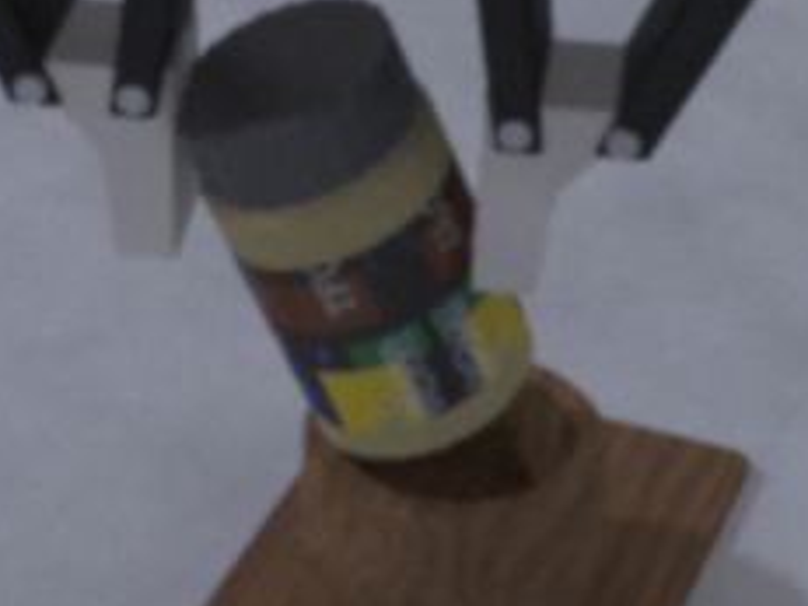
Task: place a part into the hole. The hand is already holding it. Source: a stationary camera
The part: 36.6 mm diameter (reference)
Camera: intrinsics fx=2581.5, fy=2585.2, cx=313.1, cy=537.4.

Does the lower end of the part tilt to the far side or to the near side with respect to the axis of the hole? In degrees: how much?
6° to the far side

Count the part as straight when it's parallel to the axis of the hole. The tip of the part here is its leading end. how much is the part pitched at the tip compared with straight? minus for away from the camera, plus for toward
-6°

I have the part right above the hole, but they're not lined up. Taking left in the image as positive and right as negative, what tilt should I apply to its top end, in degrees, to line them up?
-22°

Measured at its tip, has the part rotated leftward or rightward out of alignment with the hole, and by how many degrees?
Rightward, 22°

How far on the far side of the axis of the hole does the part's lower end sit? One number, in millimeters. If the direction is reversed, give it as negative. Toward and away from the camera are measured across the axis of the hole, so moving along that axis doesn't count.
-6.2

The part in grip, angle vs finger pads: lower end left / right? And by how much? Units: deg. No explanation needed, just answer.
22° right
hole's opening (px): [455, 429]
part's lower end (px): [428, 384]
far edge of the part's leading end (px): [428, 320]
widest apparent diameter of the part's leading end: 205 px
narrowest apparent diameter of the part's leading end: 123 px
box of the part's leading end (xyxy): [333, 315, 525, 456]
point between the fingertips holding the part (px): [332, 238]
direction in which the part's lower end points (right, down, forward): [0.37, 0.69, 0.63]
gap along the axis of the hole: 12.8 mm
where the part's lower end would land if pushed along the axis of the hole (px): [424, 450]
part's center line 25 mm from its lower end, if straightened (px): [436, 248]
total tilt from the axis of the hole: 23°
